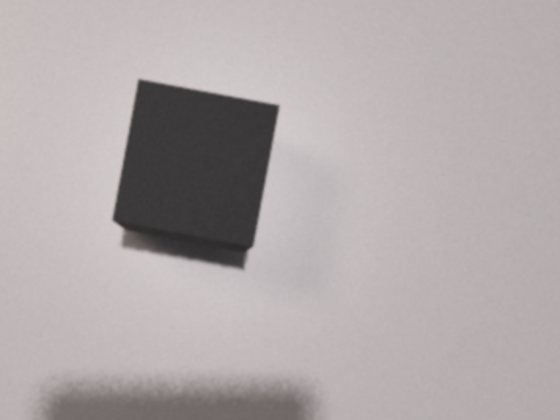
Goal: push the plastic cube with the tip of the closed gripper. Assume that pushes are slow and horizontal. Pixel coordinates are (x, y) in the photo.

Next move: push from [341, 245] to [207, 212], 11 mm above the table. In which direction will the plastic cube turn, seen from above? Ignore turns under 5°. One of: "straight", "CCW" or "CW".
CW
